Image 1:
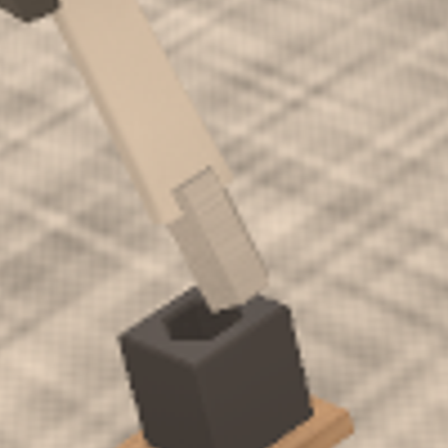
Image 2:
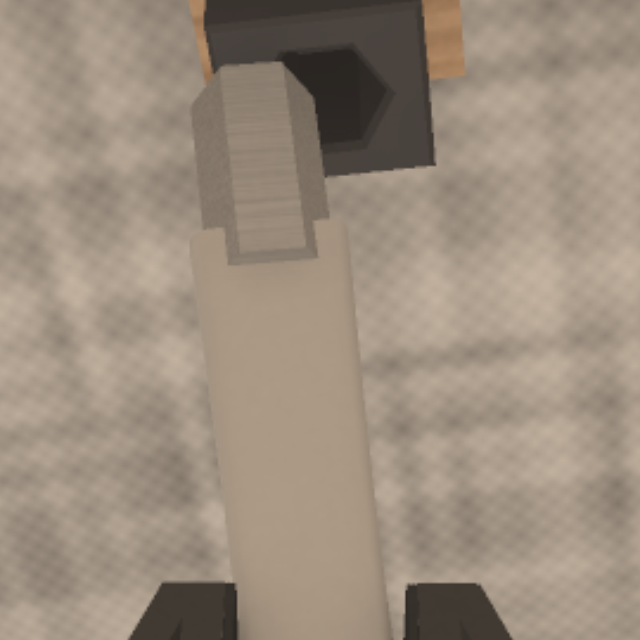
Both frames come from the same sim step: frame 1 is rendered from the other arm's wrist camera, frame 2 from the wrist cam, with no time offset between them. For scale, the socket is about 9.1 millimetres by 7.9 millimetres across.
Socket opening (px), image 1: [201, 318]
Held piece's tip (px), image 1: [240, 292]
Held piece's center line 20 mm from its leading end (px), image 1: [163, 142]
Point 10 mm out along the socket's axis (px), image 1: [183, 243]
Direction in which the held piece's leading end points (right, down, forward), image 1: [0.45, 0.87, 0.19]
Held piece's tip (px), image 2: [251, 97]
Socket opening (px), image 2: [323, 101]
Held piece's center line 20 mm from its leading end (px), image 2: [280, 342]
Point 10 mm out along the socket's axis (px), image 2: [325, 188]
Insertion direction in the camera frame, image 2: [0.00, -0.77, 0.64]
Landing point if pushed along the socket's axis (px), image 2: [252, 86]
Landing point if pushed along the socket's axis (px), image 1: [243, 302]

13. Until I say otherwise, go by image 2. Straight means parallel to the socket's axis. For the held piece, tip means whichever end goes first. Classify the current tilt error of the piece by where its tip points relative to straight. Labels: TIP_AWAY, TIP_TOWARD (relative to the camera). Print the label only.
TIP_TOWARD

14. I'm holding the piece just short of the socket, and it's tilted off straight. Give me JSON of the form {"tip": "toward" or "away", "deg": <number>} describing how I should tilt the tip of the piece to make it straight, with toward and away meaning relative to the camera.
{"tip": "away", "deg": 16}

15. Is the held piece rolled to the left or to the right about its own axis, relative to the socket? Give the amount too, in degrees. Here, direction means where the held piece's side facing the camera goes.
7 degrees right

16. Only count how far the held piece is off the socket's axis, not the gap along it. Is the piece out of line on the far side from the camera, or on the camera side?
On the camera side, 1 mm.

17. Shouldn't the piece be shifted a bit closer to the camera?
No

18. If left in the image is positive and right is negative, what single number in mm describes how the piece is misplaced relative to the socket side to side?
+5 mm

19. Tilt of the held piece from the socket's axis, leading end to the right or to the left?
Left

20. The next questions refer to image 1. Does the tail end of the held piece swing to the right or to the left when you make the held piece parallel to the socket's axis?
Right

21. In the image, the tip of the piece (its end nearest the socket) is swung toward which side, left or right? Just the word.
right
